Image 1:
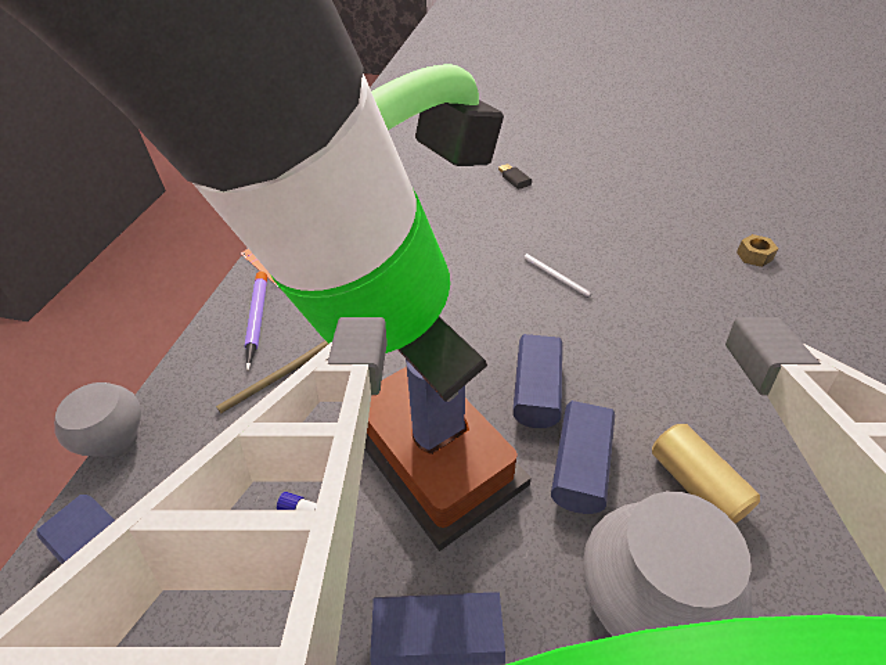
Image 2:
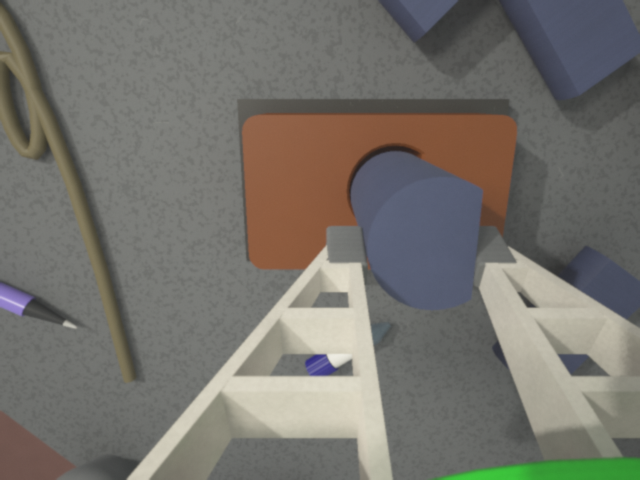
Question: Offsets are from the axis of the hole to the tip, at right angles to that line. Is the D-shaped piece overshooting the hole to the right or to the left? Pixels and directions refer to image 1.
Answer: left
